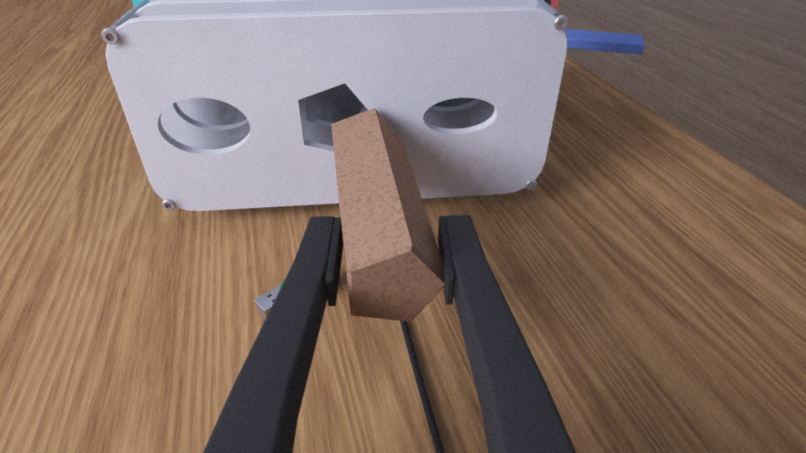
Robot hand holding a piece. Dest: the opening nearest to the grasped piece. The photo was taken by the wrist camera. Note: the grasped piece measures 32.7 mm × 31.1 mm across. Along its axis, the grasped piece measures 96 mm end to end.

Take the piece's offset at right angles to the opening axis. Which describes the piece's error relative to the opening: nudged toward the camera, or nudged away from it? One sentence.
It's nudged away from the camera.
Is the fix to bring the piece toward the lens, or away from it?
Toward the lens, 9 mm.
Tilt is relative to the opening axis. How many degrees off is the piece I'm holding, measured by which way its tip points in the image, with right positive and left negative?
-3°
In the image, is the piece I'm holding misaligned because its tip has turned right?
No
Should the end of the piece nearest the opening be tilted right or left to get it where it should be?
right
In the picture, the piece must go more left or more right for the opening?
More left
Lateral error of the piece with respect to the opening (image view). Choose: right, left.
Right
